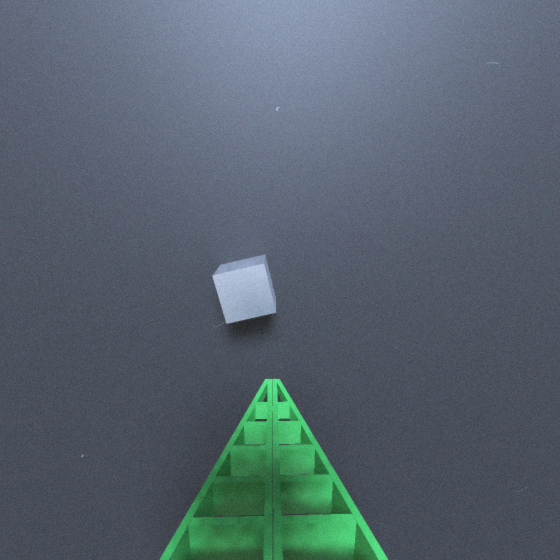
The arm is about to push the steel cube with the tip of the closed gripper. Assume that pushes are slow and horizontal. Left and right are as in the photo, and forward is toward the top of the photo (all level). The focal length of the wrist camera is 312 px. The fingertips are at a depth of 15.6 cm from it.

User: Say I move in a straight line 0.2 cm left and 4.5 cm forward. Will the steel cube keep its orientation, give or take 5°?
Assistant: No
